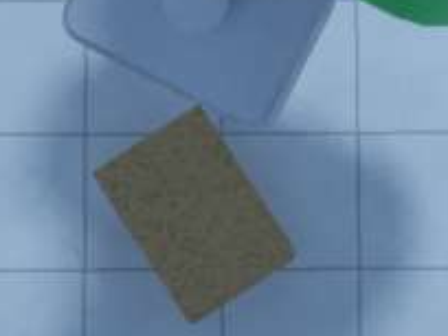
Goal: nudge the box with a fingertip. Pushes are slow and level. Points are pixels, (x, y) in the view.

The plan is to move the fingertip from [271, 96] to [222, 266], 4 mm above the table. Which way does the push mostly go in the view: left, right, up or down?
down

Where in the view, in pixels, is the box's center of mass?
[196, 217]

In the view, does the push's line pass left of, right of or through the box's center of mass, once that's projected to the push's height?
Right of it

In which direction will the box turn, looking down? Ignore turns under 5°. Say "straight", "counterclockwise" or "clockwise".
clockwise
